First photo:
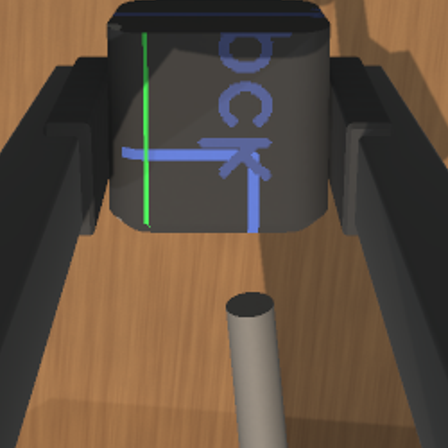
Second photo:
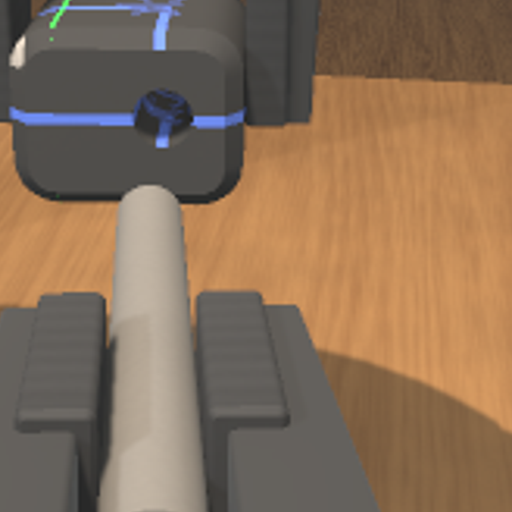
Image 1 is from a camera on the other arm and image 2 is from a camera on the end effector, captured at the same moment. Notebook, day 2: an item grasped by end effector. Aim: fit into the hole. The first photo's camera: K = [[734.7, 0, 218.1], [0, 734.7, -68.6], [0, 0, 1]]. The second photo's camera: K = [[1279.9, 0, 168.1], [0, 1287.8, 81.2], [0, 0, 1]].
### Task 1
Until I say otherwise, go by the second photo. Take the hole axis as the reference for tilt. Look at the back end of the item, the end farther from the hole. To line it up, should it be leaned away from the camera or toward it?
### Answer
Away

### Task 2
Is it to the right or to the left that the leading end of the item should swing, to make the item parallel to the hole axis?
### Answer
Right

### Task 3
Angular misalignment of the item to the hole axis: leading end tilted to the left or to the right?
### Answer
Left

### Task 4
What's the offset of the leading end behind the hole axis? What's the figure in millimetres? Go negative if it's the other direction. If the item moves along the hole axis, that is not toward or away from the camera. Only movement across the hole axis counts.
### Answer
5.1

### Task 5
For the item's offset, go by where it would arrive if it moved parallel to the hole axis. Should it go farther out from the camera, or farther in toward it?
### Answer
Farther in toward the camera, 5.1 mm.

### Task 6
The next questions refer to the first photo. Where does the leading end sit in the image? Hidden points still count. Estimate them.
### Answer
[249, 304]

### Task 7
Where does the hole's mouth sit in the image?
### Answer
[251, 201]

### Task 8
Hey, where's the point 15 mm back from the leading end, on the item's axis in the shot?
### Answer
[258, 397]

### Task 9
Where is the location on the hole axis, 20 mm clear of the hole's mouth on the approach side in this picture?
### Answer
[251, 328]

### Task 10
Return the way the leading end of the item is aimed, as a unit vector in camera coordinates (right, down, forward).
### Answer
[-0.10, -1.00, -0.02]

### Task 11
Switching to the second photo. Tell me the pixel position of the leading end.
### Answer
[149, 216]

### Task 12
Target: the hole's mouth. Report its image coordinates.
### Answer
[162, 118]

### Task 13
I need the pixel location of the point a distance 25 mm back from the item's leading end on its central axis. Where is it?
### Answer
[150, 301]

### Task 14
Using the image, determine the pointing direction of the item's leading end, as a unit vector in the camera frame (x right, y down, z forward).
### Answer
[-0.02, -0.23, 0.97]

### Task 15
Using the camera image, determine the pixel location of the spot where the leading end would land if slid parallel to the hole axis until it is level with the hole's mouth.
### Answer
[163, 156]

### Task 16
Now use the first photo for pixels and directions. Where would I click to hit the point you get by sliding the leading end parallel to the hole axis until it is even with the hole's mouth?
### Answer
[250, 186]
